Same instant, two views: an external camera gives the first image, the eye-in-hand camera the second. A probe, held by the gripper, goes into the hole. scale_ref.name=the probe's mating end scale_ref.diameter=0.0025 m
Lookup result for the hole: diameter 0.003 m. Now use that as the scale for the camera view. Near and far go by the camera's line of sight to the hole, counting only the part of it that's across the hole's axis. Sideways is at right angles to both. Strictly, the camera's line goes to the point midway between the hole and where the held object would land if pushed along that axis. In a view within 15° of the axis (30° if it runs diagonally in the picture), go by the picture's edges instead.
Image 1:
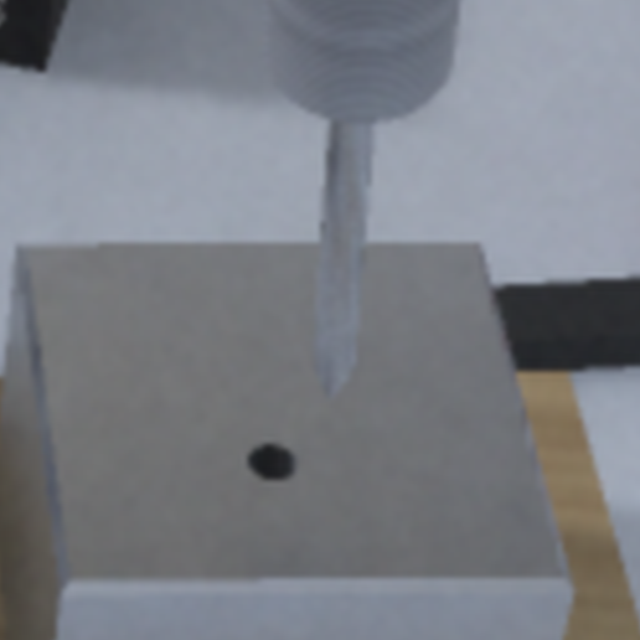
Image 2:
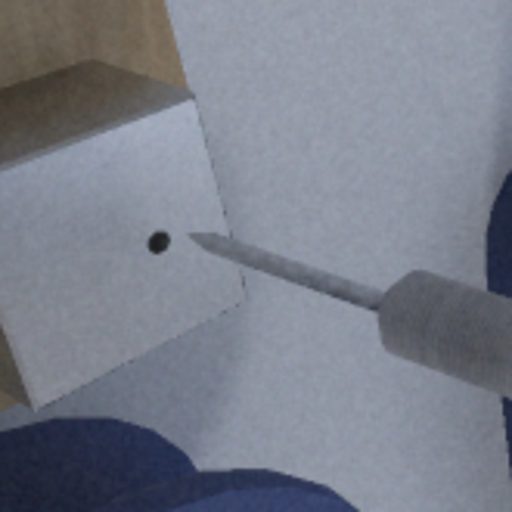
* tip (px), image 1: [330, 396]
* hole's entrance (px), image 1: [272, 462]
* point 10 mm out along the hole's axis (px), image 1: [292, 343]
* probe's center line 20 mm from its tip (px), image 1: [346, 192]
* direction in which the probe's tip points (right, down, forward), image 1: [0.10, 0.62, 0.78]
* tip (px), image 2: [188, 234]
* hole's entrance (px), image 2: [159, 242]
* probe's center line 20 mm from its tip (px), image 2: [319, 280]
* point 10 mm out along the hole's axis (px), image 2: [205, 263]
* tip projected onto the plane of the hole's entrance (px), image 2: [159, 221]
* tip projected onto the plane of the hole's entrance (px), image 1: [317, 471]

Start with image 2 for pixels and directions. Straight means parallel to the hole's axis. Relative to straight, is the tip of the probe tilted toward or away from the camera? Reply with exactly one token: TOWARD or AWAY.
TOWARD

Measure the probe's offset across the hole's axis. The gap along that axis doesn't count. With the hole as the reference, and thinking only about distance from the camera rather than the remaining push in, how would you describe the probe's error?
Closer to the camera than the target
